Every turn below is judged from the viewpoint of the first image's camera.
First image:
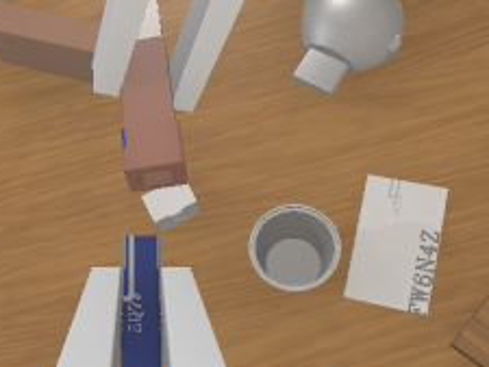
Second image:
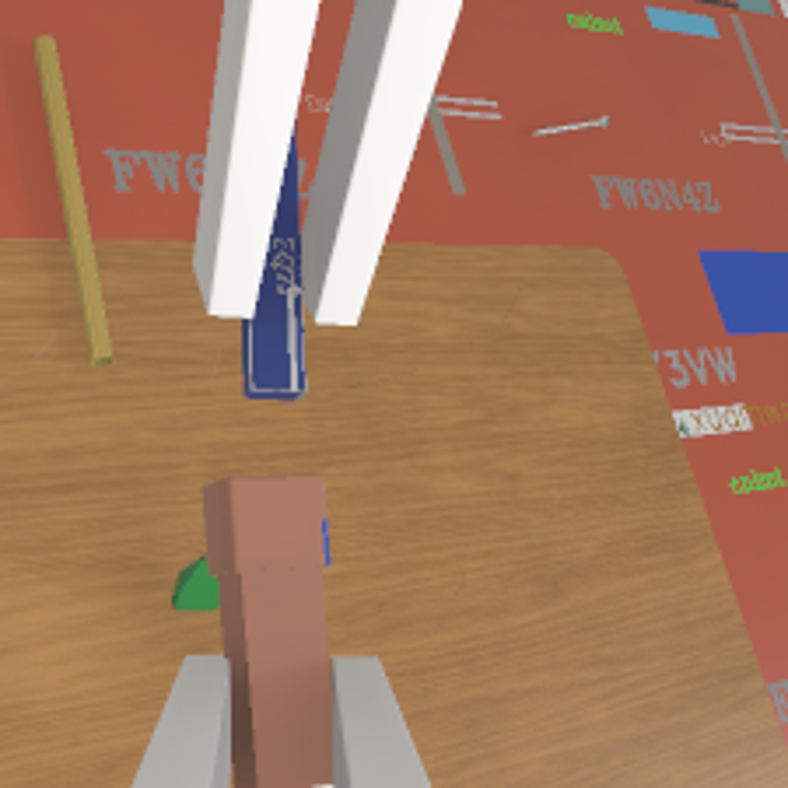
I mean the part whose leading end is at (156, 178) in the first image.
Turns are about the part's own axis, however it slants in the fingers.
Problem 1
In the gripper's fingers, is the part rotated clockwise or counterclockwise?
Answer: counterclockwise

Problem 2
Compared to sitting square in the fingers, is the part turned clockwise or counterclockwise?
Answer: counterclockwise
